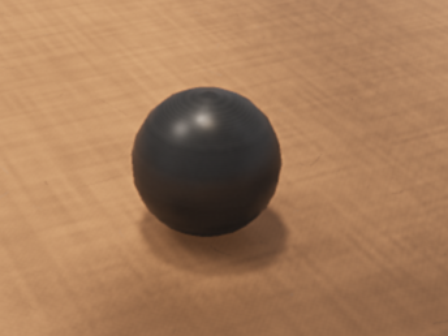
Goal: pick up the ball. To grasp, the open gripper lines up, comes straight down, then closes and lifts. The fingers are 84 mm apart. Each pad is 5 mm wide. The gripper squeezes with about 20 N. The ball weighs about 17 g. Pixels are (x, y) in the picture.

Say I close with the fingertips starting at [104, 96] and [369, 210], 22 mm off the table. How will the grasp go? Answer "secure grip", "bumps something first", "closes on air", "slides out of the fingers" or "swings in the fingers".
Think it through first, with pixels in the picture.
Way in: clear.
The fingers overlap it by 16 mm from their tips.
Width at the pads: 36 mm
Once gripped, the pads press on it about 15° from head-on.
Weight: about 17 g
Center of mass: [206, 162], 4 mm horizontally from the middle of where it's gripped
The pads can hold that.
Answer: secure grip
